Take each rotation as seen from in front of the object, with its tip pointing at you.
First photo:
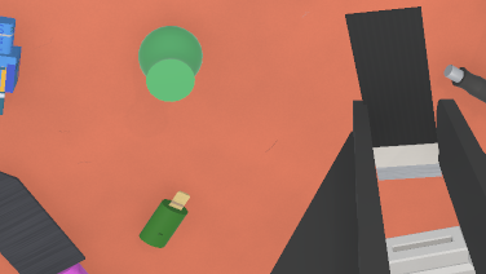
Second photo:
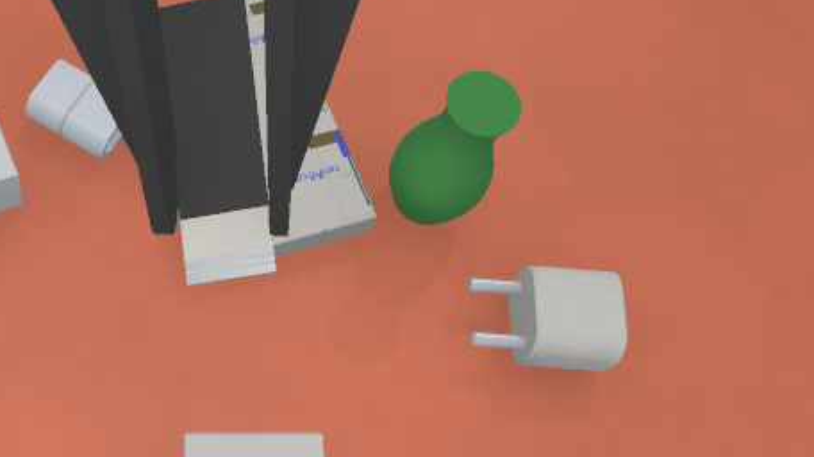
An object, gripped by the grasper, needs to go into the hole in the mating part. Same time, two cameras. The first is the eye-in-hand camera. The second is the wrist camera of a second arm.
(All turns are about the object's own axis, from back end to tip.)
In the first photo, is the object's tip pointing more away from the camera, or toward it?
Away
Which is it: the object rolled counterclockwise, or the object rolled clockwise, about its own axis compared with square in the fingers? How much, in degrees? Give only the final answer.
Counterclockwise, 5°
